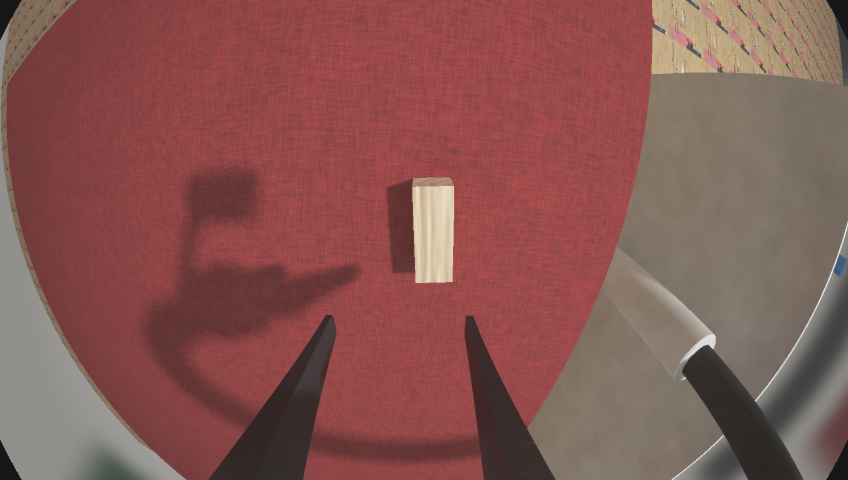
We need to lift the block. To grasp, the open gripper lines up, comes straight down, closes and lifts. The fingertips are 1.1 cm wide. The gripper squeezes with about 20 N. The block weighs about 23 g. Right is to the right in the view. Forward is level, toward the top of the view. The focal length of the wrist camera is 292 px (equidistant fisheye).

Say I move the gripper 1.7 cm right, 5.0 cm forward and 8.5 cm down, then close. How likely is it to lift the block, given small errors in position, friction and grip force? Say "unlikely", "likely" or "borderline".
borderline

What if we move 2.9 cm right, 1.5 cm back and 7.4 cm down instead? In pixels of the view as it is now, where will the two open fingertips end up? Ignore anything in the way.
(408, 269) and (491, 268)

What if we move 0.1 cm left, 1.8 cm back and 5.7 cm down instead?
(359, 287) and (448, 287)
